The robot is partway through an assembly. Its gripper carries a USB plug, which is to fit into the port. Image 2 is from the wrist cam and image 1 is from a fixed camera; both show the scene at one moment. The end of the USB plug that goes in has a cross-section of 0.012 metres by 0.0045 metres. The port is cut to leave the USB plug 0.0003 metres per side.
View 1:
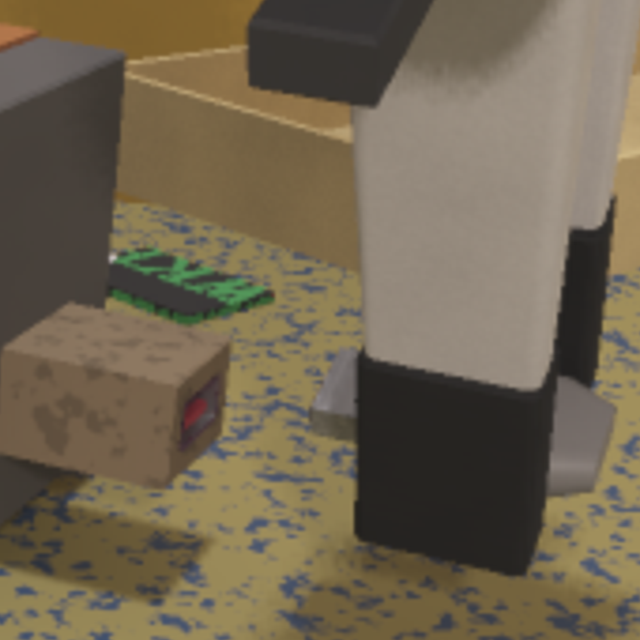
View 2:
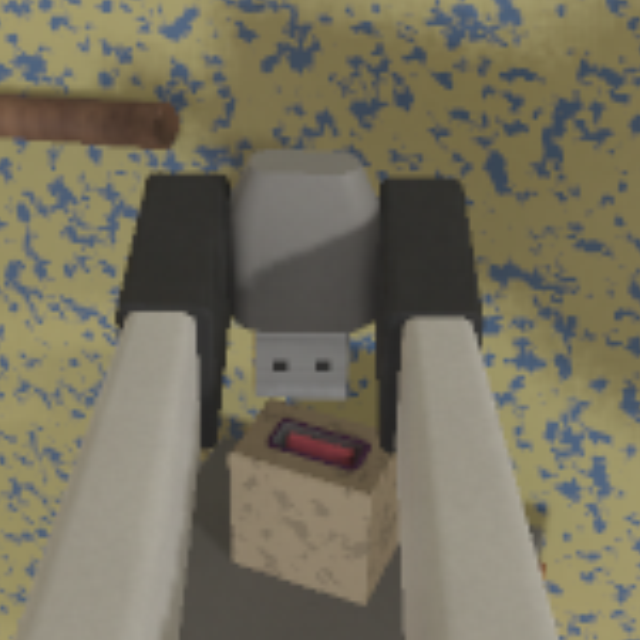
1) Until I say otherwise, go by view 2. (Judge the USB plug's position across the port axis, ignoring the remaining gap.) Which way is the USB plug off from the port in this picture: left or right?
left
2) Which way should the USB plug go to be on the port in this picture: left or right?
right
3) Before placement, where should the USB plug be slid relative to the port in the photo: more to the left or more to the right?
It should be slid more to the right.
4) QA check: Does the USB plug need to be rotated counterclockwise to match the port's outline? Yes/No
No
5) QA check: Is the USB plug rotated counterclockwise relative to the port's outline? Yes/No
Yes
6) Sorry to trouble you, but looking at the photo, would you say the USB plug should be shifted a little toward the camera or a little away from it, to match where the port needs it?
away
